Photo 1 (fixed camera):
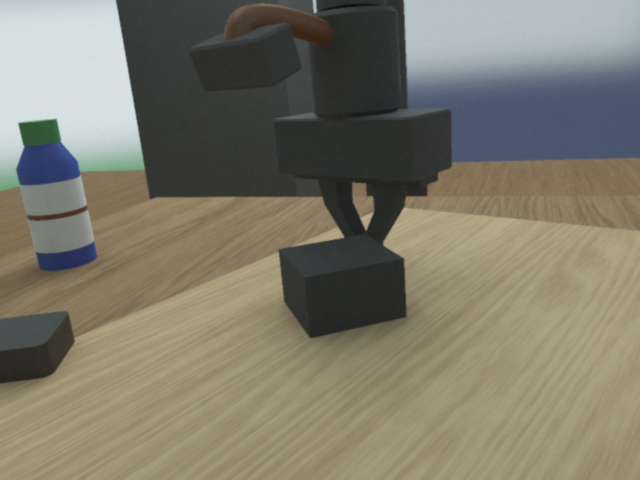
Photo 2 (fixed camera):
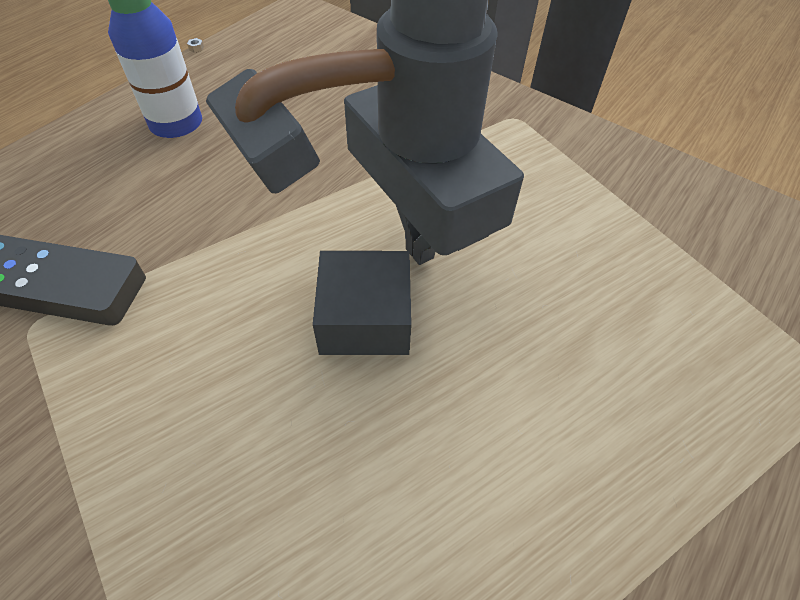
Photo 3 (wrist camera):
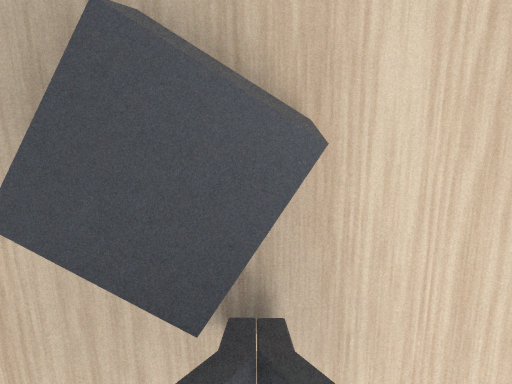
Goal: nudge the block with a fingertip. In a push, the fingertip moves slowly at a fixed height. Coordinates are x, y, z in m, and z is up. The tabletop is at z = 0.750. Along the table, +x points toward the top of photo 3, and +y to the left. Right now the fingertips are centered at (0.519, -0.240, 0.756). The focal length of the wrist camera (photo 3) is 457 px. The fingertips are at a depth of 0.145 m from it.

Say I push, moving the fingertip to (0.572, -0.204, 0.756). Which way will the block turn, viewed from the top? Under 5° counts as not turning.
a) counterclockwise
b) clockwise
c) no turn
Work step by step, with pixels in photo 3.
The push goes from (256, 335) to (130, 172).
In photo 3, it goes mostly up.
The center of mass is at (165, 166). Projected to the push's height, it's at (173, 156).
The push's line passes left of the center of mass.
Pushing up, left of the center of mass, turns it clockwise.
Answer: b

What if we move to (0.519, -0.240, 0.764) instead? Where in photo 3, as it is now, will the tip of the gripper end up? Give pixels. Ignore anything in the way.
(256, 352)
